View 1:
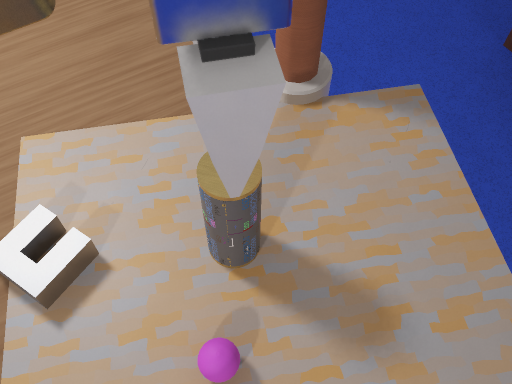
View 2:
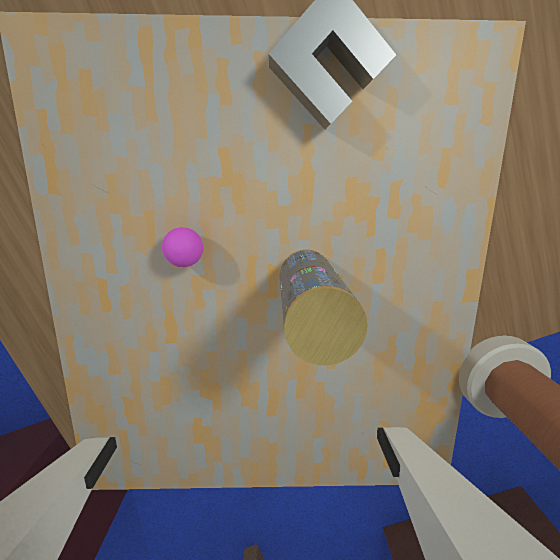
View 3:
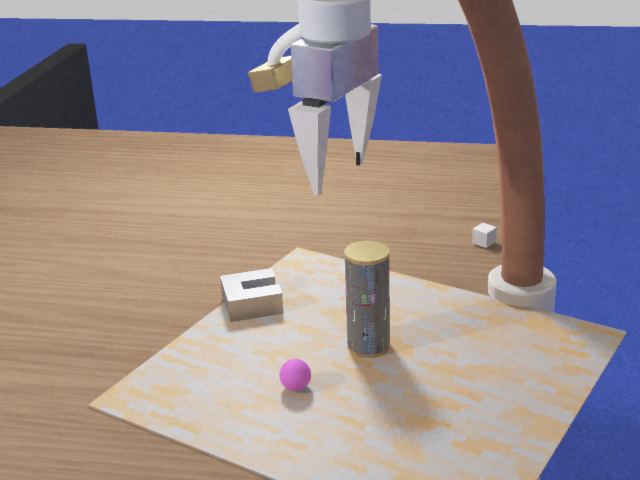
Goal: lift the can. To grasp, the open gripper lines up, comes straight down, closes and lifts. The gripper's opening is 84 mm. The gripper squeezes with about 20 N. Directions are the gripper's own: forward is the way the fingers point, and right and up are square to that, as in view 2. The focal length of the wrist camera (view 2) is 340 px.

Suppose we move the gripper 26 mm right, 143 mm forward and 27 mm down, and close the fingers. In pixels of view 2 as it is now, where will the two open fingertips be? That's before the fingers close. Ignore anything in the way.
(241, 332) and (353, 329)

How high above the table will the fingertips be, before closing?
98 mm

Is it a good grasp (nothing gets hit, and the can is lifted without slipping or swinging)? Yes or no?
No

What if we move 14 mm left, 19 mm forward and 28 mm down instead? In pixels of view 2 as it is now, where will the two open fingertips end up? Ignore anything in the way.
(114, 467) and (325, 459)
